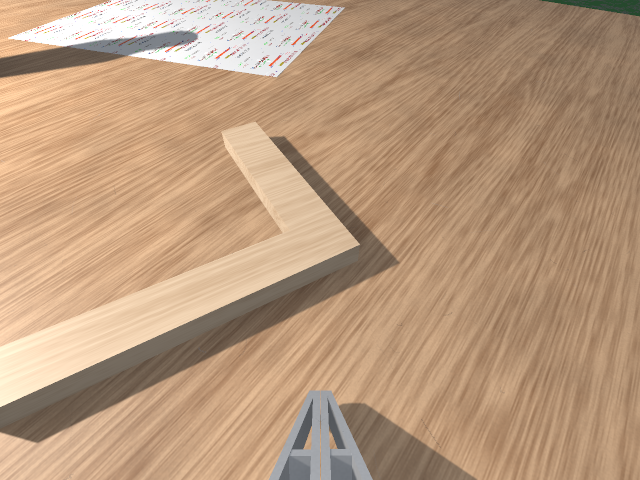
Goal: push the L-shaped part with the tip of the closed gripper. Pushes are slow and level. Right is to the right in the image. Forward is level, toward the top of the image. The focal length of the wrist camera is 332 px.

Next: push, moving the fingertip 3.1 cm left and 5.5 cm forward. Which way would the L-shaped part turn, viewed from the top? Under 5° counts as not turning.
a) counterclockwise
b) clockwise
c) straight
c

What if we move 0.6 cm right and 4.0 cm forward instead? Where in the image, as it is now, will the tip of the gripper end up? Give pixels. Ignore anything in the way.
[334, 293]

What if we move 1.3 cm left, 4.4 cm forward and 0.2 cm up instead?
[287, 282]
